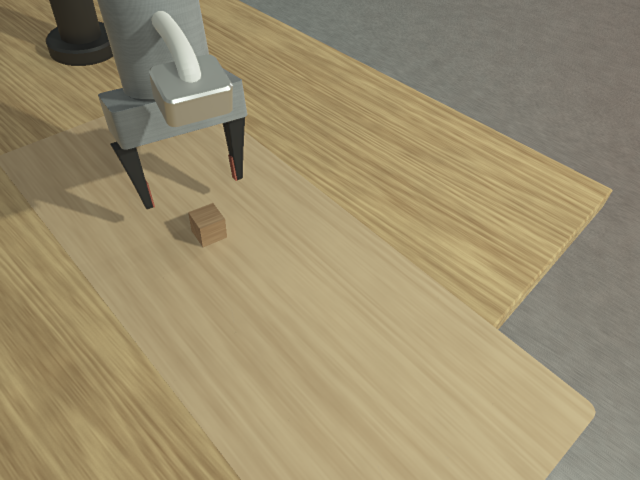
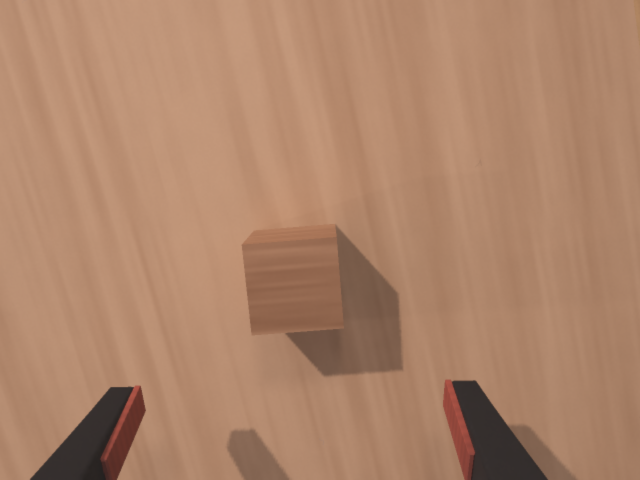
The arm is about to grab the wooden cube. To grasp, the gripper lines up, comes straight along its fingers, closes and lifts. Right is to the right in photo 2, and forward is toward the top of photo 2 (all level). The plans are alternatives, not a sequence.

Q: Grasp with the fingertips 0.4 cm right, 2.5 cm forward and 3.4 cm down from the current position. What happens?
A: A finger hits the table on the way in.

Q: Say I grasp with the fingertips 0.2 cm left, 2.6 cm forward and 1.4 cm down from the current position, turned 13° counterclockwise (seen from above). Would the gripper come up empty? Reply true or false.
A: false

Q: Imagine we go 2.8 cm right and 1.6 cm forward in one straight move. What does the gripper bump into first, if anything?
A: Nothing

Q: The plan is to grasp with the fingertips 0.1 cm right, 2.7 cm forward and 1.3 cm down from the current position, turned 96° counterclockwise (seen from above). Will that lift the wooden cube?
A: Yes

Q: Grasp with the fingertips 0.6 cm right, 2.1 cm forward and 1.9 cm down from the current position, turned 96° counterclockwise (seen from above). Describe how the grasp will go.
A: It's held firmly, and lifts cleanly.

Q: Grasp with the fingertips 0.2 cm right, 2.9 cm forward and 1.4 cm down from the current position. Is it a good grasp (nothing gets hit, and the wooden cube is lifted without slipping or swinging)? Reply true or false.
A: true

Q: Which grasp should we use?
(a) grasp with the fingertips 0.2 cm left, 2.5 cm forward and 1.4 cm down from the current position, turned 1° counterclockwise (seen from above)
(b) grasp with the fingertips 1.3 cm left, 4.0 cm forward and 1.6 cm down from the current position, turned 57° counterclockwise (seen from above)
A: (a)

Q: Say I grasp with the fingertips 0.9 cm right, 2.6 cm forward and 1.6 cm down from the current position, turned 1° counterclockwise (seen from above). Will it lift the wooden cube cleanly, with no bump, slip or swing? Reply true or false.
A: true
